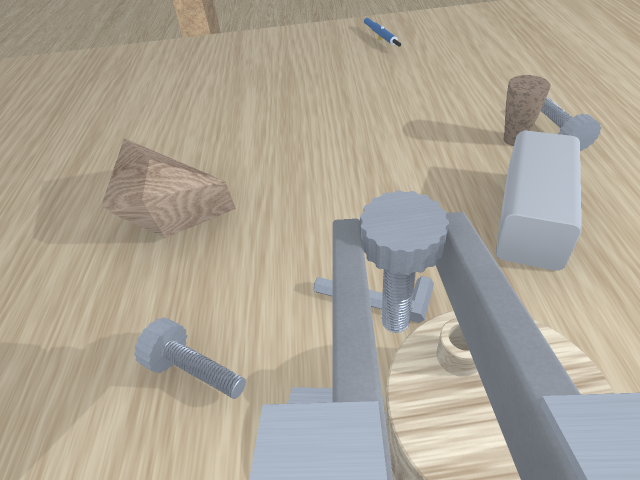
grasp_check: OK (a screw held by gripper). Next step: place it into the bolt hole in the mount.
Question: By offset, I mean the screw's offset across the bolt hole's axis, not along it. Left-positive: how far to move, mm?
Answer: -24.1 mm
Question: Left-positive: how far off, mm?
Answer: 24.1 mm
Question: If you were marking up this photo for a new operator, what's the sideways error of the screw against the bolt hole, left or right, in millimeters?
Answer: Left, 24.1 mm
